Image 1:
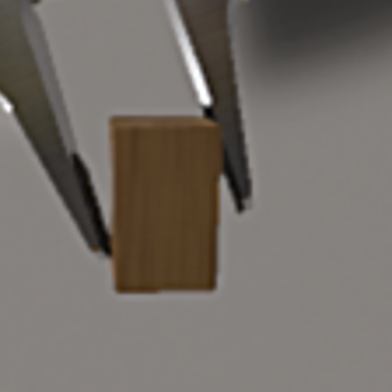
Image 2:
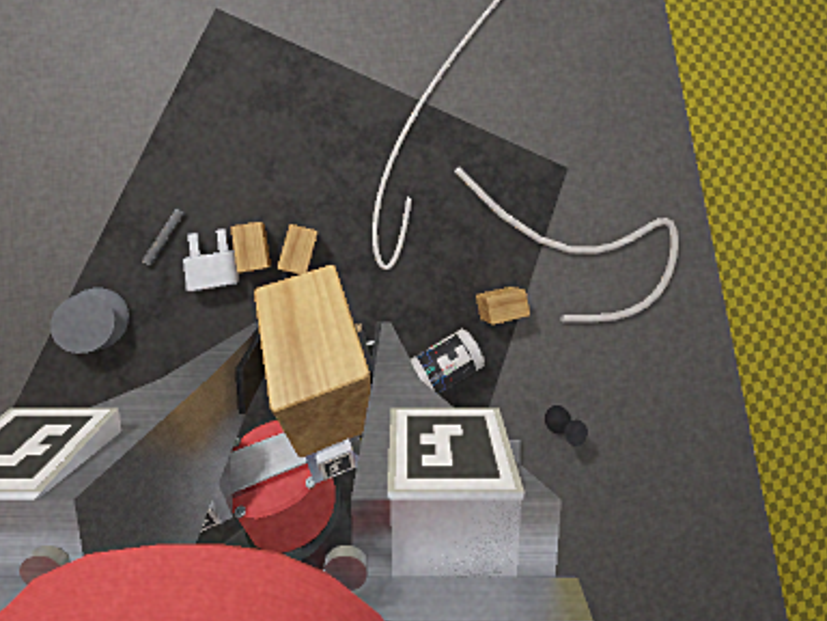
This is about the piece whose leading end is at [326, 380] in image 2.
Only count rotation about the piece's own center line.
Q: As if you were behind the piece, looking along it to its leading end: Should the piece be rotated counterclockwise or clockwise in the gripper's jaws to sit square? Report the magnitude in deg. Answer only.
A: clockwise, 20°
